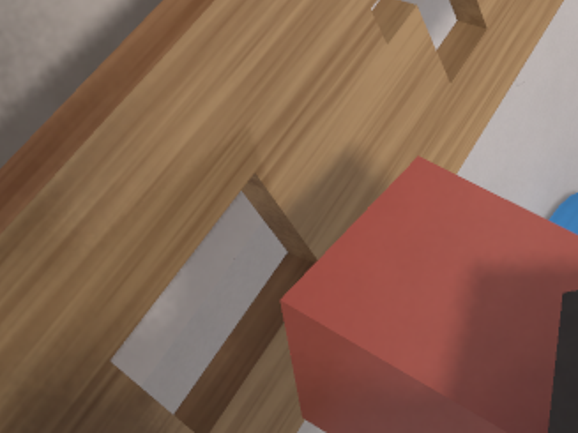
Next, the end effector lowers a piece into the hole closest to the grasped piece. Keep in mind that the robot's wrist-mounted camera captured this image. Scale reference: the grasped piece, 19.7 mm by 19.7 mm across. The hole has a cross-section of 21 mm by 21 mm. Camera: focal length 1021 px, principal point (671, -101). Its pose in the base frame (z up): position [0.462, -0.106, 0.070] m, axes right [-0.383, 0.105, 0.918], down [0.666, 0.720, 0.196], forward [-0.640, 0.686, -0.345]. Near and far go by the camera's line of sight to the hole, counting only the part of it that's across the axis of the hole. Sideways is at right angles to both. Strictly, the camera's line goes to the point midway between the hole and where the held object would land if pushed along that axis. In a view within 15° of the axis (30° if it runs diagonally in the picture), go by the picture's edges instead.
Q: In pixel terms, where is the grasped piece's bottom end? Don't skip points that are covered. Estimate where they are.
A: (361, 284)

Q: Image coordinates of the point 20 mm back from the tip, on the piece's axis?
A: (526, 376)

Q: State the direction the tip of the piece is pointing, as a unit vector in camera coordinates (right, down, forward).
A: [-0.89, -0.32, 0.32]

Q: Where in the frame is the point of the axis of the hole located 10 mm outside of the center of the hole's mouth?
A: (303, 339)

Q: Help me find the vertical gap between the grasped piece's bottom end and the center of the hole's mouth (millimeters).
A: 15 mm

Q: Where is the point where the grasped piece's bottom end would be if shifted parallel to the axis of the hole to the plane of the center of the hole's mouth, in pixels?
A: (248, 238)

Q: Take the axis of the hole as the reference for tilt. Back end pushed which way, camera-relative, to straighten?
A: Toward the camera.

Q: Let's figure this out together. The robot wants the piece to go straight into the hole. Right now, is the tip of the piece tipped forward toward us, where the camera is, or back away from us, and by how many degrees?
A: Forward toward us, 5 degrees.

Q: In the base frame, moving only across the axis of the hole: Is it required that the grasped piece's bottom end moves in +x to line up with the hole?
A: Yes

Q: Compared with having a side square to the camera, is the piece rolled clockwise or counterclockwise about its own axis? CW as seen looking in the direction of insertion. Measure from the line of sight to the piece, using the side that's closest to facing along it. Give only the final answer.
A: Clockwise

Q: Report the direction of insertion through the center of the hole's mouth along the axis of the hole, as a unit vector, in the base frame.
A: [0.00, 0.00, -1.00]

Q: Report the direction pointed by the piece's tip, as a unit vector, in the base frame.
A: [-0.08, -0.11, -0.99]

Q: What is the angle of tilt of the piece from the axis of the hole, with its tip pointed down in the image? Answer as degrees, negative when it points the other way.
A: -6

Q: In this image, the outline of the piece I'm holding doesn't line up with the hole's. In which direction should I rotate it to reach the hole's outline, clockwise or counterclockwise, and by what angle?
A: Counterclockwise, 13°.

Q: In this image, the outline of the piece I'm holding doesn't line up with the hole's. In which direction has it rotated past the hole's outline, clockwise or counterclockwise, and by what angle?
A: Clockwise, 13°.

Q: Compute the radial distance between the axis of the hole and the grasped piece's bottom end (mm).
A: 7 mm
